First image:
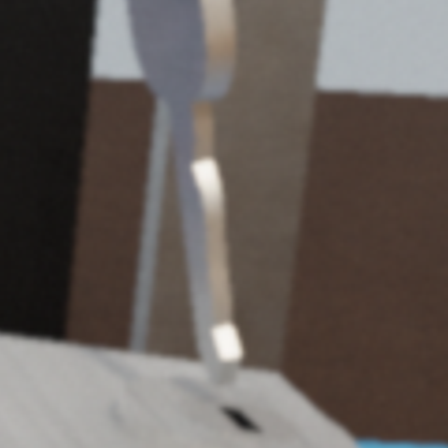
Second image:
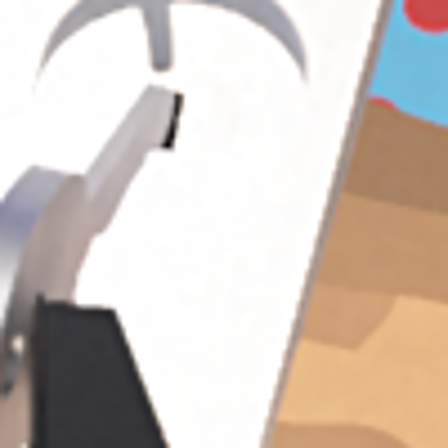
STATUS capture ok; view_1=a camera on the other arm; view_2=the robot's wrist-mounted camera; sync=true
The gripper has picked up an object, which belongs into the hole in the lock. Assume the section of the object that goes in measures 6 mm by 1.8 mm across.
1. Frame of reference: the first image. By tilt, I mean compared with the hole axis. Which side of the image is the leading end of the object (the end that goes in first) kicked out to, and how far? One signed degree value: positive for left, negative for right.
-21°

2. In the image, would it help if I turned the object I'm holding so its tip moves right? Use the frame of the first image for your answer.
No

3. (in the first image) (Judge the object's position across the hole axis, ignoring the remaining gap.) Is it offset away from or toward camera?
Away

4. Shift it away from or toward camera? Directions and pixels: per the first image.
Toward

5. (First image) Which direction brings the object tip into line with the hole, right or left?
right

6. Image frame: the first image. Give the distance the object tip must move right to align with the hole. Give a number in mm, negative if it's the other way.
2

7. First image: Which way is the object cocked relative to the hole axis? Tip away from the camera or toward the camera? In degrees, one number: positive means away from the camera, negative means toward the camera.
-1

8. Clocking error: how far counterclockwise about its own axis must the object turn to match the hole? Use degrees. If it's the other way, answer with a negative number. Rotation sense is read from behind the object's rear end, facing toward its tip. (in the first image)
-3
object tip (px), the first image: [223, 383]
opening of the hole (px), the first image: [240, 419]
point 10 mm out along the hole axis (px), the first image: [266, 320]
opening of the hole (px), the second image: [167, 121]
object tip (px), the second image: [162, 103]
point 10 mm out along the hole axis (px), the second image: [173, 196]
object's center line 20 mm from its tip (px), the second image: [92, 207]
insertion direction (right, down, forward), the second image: [0.07, -0.63, 0.78]
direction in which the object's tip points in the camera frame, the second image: [0.37, -0.42, 0.83]
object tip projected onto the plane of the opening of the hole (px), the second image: [161, 86]
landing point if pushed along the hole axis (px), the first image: [217, 405]

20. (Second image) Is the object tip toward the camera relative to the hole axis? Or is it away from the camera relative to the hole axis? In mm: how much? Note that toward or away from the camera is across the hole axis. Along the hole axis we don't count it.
4 mm toward

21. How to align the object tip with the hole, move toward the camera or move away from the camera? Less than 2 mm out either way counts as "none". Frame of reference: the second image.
away
